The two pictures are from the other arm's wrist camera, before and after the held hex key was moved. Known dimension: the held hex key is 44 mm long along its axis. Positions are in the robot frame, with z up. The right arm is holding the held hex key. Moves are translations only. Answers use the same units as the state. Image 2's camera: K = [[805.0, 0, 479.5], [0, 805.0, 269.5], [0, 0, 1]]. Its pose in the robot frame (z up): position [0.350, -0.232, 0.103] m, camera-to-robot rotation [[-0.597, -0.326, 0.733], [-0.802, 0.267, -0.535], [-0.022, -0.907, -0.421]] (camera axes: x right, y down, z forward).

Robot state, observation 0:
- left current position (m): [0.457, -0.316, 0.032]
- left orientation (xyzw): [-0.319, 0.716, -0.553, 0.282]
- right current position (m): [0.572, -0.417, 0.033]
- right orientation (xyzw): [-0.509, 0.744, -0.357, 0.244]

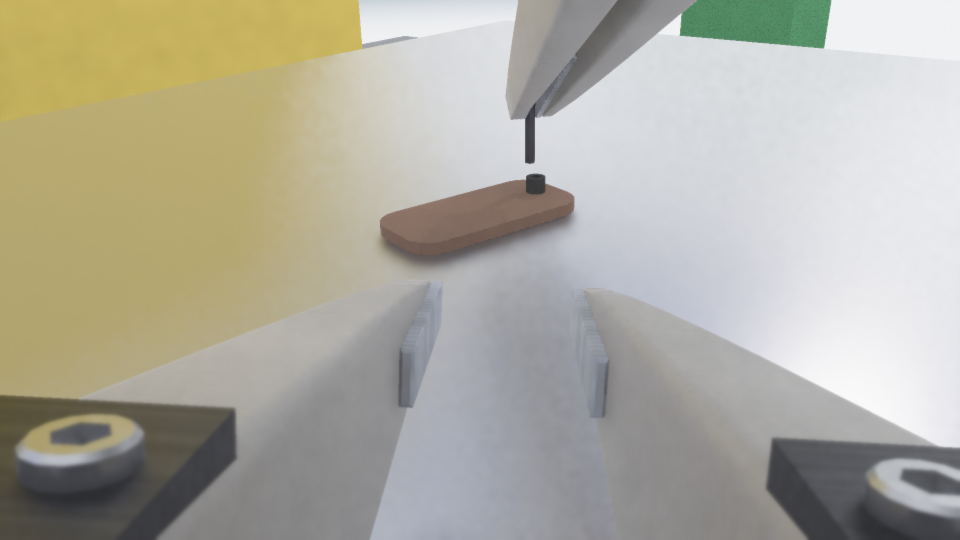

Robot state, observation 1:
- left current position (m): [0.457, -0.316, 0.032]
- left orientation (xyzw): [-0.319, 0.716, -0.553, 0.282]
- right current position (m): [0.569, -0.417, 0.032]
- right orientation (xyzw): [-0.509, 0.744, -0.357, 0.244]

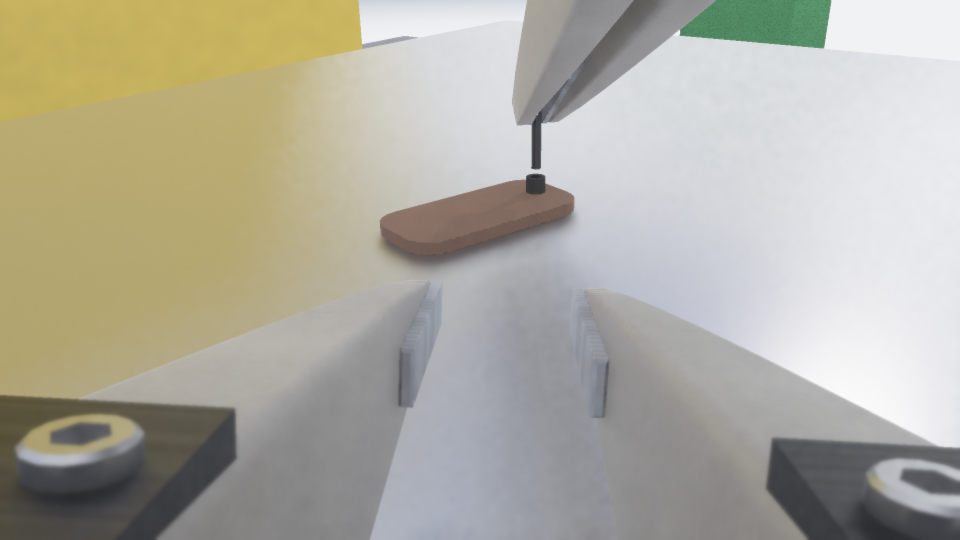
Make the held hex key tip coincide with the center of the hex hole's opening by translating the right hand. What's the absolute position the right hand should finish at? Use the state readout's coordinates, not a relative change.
[0.567, -0.415, 0.030]
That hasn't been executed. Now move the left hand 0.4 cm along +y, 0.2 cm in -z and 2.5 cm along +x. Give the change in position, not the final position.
[0.025, 0.004, -0.002]
